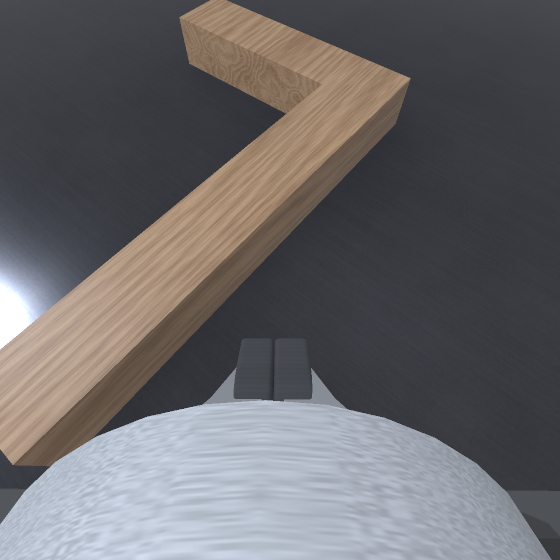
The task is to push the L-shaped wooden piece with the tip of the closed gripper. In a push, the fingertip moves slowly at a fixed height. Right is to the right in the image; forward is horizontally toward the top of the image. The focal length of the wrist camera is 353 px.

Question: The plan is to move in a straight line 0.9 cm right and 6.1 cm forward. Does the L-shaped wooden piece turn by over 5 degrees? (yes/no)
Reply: no

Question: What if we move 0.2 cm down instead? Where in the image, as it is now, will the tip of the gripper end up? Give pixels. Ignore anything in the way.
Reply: [274, 361]
